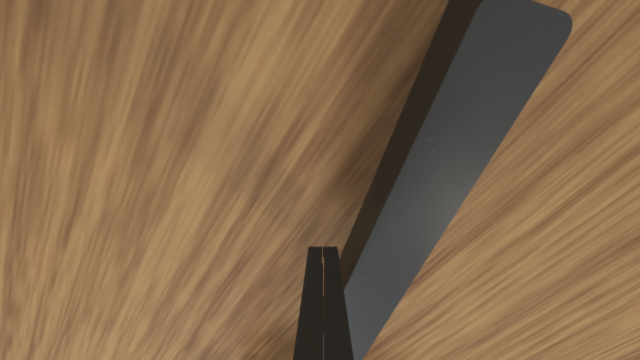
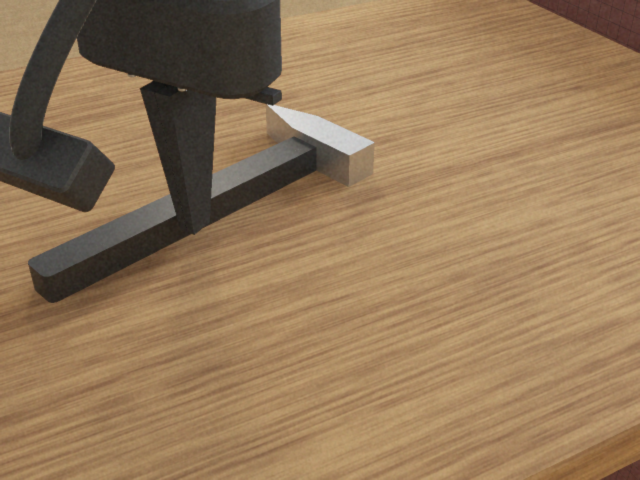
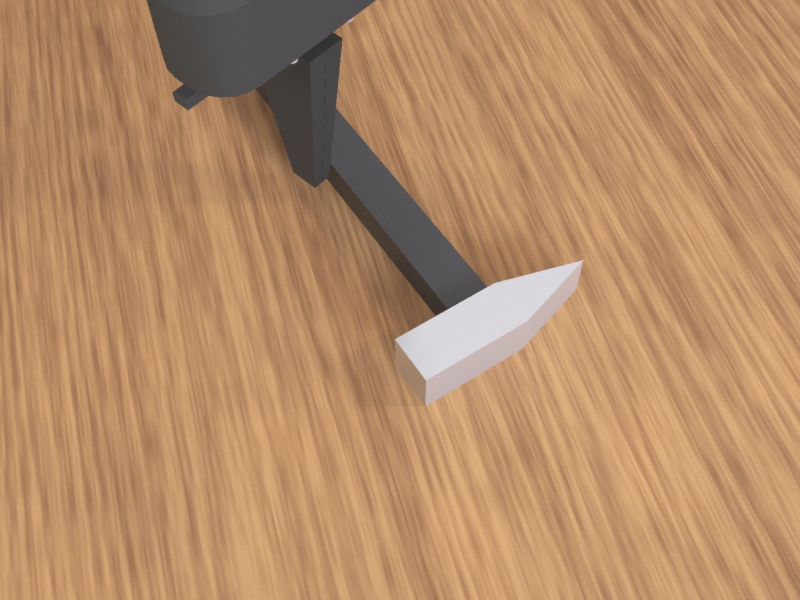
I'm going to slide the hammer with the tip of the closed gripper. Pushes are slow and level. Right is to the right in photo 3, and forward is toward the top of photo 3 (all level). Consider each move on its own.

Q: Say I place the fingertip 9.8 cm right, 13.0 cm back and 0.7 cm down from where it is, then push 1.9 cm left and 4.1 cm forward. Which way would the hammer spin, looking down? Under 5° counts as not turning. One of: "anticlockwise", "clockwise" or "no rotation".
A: no rotation

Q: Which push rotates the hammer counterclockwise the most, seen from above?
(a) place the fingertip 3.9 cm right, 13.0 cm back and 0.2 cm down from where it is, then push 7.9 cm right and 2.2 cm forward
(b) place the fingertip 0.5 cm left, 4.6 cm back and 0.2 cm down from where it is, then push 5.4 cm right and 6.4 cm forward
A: (a)

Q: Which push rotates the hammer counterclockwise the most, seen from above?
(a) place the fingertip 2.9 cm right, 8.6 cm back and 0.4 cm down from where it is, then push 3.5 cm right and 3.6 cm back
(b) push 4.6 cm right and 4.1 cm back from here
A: (a)

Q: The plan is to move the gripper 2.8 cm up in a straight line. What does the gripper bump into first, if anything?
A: Nothing
